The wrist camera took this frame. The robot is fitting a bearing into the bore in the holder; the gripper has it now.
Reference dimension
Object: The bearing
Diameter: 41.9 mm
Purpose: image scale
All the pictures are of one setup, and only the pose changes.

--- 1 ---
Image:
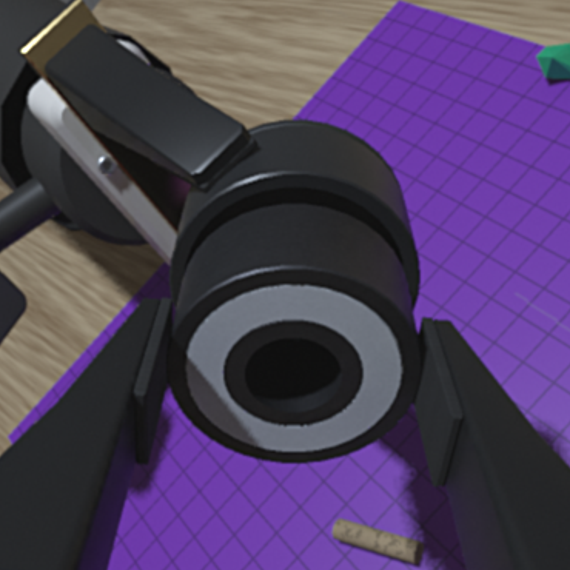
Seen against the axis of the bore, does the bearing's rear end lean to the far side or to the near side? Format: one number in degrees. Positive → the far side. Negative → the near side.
0

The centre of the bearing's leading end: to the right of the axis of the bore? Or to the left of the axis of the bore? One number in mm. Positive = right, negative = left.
0.0

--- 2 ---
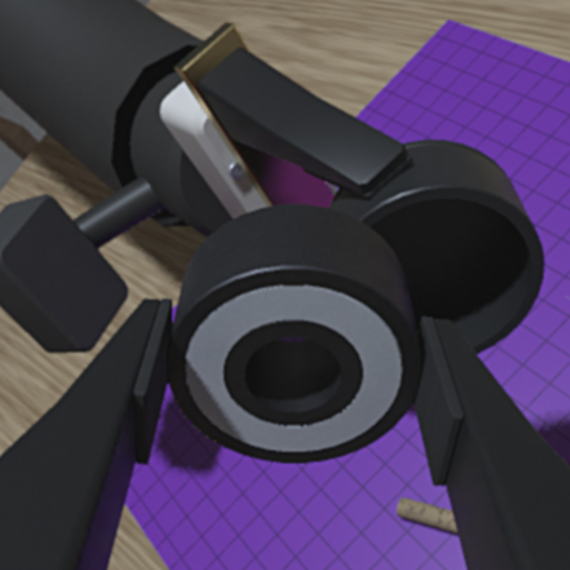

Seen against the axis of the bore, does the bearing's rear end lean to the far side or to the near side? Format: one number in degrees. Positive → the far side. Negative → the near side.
0

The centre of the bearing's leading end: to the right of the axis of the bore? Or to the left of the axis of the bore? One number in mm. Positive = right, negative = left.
-28.4
